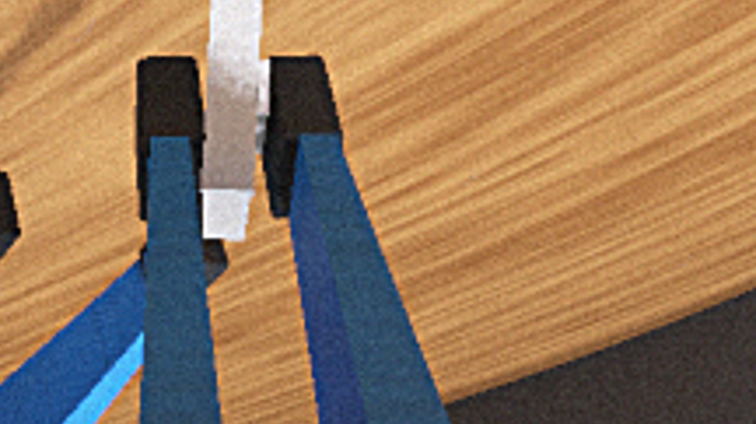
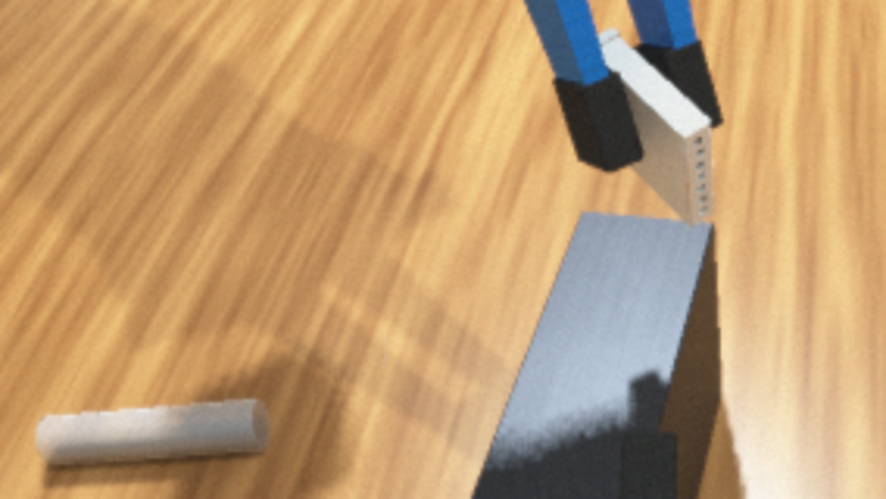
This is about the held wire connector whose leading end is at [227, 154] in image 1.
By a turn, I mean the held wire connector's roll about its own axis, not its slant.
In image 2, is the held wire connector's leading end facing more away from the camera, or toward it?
toward

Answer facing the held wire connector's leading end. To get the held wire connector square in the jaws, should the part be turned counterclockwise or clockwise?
clockwise

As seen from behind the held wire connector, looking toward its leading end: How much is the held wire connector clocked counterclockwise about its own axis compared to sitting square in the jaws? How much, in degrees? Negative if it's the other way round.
-5

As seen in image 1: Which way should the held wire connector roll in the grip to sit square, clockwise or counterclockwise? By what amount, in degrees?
counterclockwise, 5°

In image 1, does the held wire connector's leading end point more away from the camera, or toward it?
away
